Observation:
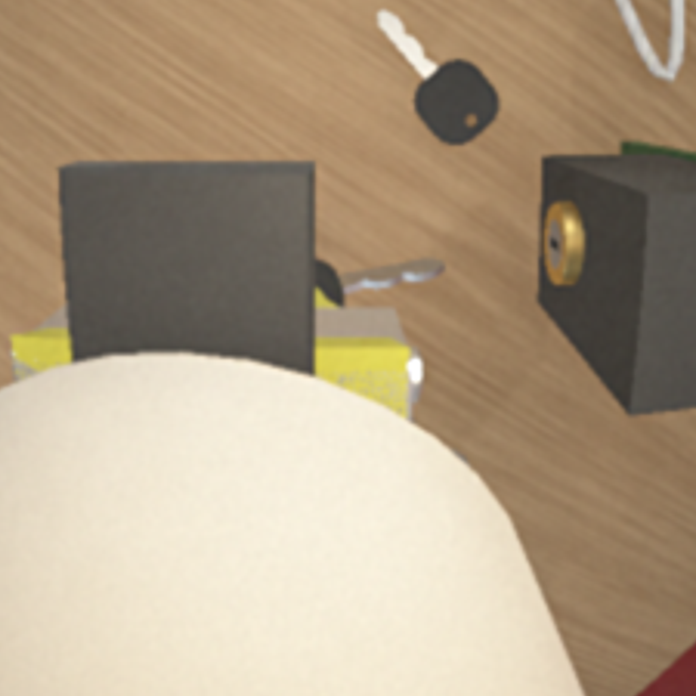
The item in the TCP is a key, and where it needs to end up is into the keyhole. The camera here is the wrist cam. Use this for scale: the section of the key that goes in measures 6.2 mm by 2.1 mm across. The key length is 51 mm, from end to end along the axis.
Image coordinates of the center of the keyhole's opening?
(554, 244)
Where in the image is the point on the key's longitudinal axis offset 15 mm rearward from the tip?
(384, 277)
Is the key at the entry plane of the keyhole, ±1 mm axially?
No
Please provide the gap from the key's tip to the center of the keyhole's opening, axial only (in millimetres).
28.0
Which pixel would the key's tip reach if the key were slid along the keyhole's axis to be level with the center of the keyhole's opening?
(553, 262)
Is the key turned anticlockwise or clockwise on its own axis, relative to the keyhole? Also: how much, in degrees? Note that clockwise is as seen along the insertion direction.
Hard to tell from this view: somewhere between 34° clockwise and 23° anticlockwise. A closer look or another angle would help.
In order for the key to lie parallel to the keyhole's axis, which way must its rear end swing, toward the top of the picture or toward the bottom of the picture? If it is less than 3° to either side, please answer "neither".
Up
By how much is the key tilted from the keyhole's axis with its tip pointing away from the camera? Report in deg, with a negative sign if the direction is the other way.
11
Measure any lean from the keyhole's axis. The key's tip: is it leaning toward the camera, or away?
away
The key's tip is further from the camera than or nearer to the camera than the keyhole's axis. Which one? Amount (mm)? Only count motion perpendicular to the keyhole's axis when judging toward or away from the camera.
Unclear from this view: probably between 9.0 mm nearer and 4.0 mm further. A closer look or another angle would help.
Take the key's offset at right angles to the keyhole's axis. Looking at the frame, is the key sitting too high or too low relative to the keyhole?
Too low
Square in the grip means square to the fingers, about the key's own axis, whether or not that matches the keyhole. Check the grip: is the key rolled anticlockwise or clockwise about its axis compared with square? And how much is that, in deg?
Hard to tell from this view: probably between 49° clockwise and 8° anticlockwise. I'd look again from closer, or from another side.
